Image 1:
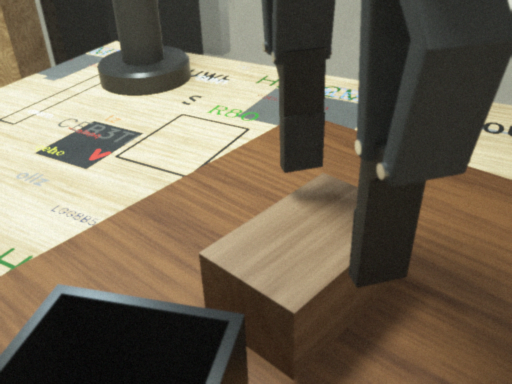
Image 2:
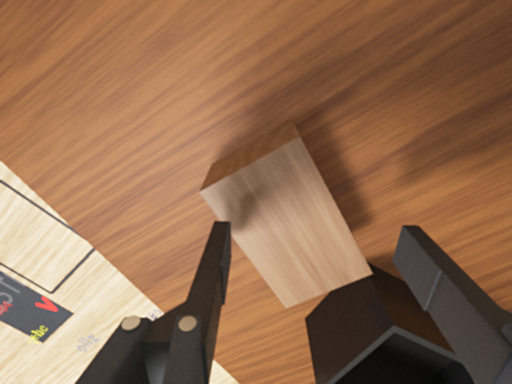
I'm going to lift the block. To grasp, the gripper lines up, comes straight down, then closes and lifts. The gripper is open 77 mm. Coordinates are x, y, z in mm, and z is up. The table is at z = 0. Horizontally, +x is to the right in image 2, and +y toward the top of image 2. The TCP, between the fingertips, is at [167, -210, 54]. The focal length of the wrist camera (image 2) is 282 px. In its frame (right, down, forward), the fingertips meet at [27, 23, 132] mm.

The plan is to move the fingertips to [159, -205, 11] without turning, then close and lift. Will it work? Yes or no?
No

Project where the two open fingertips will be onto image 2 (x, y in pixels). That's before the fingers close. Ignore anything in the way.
[223, 191] and [353, 194]

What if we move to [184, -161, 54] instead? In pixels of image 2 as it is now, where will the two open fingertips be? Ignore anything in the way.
[269, 136] and [467, 140]
